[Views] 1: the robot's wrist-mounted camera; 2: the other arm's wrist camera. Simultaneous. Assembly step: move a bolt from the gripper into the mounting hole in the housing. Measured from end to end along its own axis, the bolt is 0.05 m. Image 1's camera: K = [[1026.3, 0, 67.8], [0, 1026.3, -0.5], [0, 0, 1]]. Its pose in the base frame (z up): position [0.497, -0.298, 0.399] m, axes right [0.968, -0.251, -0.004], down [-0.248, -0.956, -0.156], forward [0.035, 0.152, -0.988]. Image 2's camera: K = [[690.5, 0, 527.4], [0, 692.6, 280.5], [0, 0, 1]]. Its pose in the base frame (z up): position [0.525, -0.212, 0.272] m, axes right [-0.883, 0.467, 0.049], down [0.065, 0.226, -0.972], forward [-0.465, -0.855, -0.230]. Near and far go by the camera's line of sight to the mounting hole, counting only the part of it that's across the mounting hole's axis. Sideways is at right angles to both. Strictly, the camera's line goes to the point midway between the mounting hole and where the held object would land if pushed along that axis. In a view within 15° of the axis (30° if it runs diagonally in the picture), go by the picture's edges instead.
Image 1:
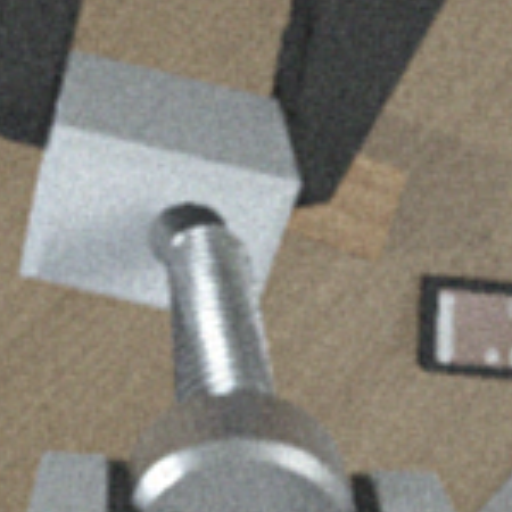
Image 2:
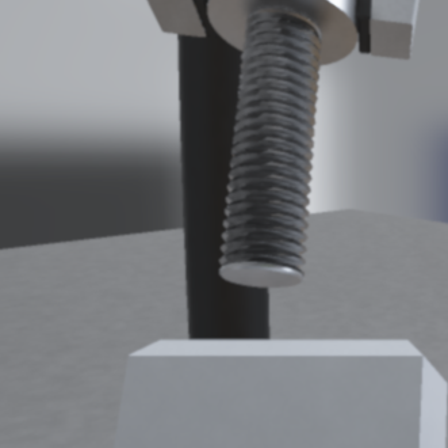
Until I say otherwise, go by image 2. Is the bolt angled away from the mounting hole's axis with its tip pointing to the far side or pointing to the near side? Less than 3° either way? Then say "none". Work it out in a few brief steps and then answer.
Tip at x=262, y=278
30 mm back along its center line: x=278, y=93
If it were straight, that would be at x=281, y=95
The difference has a component of 1.9 px to the near side
At about 3.16 px/mm, that's 1.9 / 3.16 = 0.6 mm
Its tail end leans asin(0.6 / 30) = 1° that way, so its tip points to the far side
=> none

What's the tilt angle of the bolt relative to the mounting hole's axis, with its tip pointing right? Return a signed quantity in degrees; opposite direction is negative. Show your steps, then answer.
Tip at x=262, y=278
30 mm back along its center line: x=278, y=93
If it were straight, that would be at x=281, y=95
The difference has a component of 3.2 px left
At about 6.82 px/mm, that's 3.2 / 6.82 = 0.5 mm
Its tail end leans asin(0.5 / 30) = 1° that way, so its tip points right
=> 1

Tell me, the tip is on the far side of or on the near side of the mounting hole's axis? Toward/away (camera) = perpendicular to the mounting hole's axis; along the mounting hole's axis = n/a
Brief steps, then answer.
Image 2: tip at x=262, y=278, mounting hole at x=273, y=353
Image 1: tip at x=208, y=258, mounting hole at x=189, y=238
Let g be the gap along the axis, d the offset away from image 2's camera, and s the offset to the right in image 2
s ≈ -2.6 mm
In image 2 it looks 10.6 mm out along the axis: 0.99 g - 0.16 d = 10.6
In image 1 it looks 3.0 mm out along the axis: 0.54 g + 0.84 d + 0.04 s = 3.0
Solving: g = 10.2 mm, d = -2.9 mm
=> Near side

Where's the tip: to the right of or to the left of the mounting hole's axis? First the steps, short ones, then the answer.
Tip at x=262, y=278, mounting hole at x=273, y=353
Gap along the axis ≈ 10.3 mm
Pushed straight in, it lands at x=254, y=348
Its miss has a component of 19.3 px left
Scale that way ≈ 7.37 px/mm
Offset = 19.3 / 7.37 = 2.6 mm
=> Left
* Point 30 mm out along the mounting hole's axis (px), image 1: x=198, y=370
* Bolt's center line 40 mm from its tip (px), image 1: x=233, y=467
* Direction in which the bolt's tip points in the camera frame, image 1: [0.06, -0.32, 0.95]
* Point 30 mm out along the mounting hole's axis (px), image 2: x=292, y=165
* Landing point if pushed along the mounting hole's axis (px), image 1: x=204, y=219

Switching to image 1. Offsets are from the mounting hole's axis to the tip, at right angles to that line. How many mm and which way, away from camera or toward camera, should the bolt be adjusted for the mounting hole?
3.1 mm away from the camera.

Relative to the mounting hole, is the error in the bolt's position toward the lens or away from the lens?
Toward the lens
